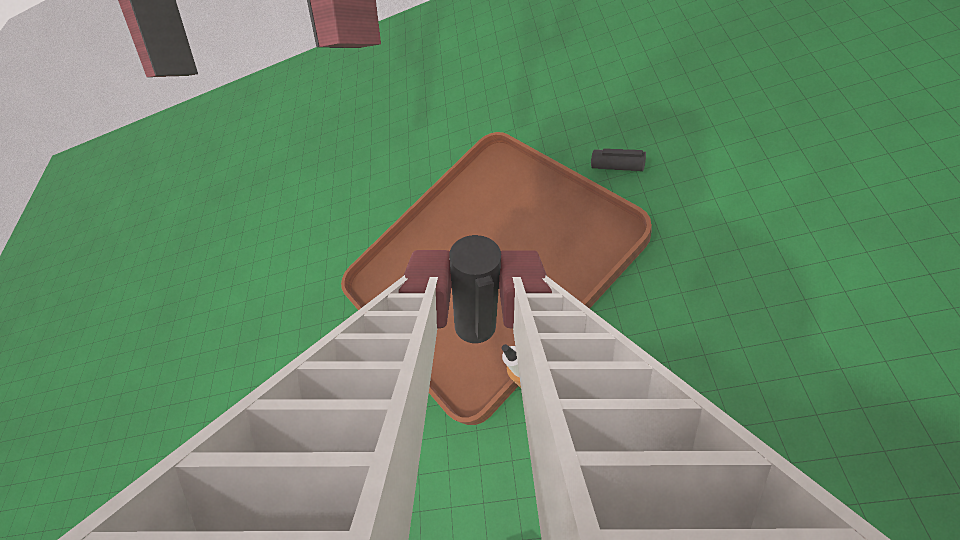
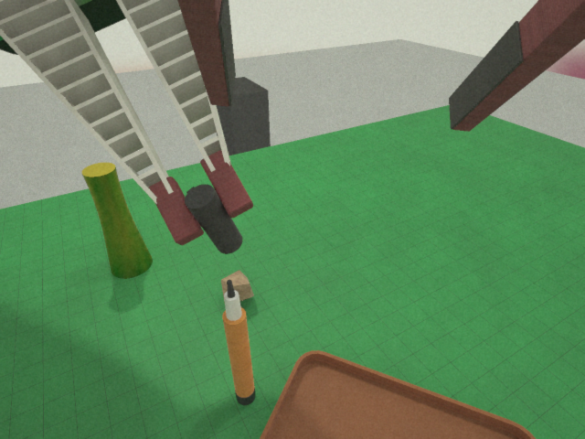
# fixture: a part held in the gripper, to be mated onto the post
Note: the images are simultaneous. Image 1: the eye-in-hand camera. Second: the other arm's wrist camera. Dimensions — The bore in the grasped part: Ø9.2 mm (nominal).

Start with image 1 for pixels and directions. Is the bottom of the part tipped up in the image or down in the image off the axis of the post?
down
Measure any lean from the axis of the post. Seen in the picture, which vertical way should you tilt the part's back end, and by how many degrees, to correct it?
Down, 10°
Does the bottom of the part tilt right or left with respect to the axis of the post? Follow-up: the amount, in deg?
18 deg left
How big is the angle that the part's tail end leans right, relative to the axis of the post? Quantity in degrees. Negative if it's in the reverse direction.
18
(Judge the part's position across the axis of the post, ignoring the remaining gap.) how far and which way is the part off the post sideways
2.8 mm left
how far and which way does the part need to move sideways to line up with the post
2.8 mm right
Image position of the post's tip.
(505, 347)
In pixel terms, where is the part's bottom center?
(475, 325)
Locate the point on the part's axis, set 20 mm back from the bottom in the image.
(475, 285)
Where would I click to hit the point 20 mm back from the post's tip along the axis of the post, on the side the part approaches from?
(487, 327)
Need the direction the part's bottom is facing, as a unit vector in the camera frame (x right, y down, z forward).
[-0.01, 0.61, 0.79]
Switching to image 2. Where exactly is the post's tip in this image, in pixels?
(229, 281)
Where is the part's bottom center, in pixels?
(230, 242)
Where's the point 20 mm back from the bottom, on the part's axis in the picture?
(212, 216)
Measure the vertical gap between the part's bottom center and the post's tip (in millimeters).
23.2
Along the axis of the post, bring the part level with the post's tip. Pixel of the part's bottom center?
(234, 279)
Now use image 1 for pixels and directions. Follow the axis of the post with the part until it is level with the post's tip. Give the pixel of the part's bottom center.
(497, 348)
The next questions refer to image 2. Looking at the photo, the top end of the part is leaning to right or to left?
left
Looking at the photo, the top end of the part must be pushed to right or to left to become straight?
right
